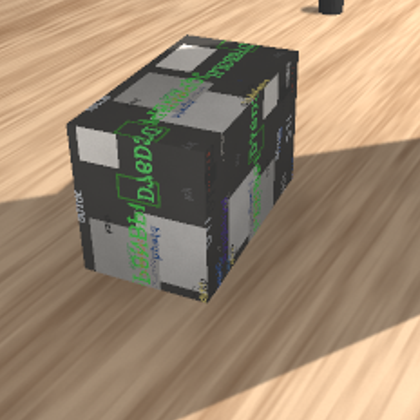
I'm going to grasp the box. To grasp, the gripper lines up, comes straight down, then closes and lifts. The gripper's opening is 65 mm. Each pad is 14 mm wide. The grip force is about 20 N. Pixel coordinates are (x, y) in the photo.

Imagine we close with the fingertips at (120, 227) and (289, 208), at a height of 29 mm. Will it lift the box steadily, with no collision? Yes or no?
No
